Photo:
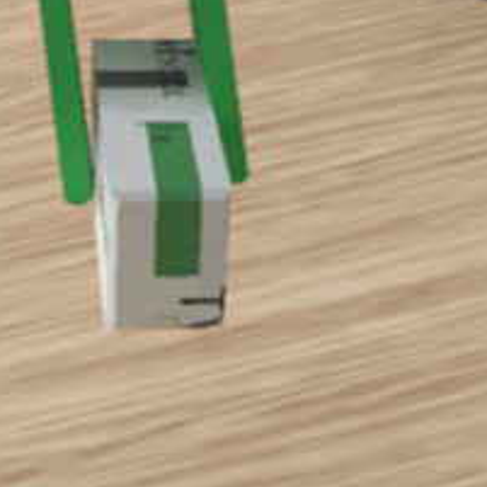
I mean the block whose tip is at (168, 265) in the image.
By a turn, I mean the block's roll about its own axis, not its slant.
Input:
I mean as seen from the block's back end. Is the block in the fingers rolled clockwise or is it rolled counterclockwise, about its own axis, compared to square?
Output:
counterclockwise

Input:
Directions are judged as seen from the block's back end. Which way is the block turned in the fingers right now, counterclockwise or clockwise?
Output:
counterclockwise
